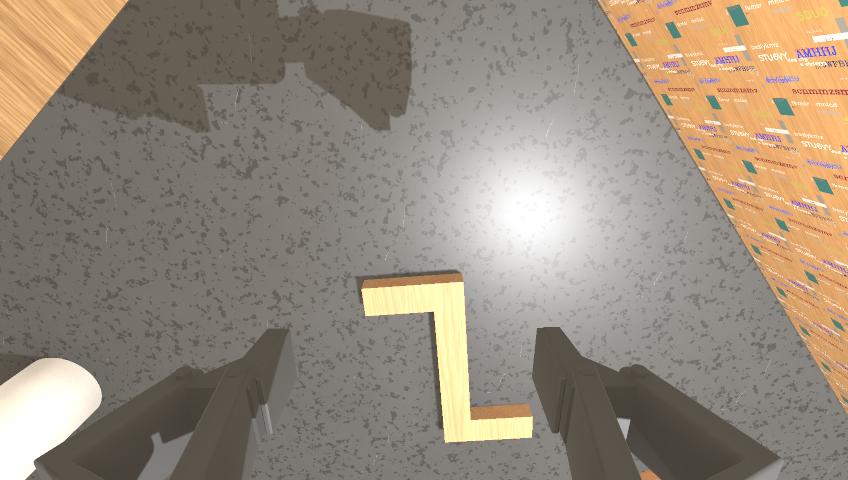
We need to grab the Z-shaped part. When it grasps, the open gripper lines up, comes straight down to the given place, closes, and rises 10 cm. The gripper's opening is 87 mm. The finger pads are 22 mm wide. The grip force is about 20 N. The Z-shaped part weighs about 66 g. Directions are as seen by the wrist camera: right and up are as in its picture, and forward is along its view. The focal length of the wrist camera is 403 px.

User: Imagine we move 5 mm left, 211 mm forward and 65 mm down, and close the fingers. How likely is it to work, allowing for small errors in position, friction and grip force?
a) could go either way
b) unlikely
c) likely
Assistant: b
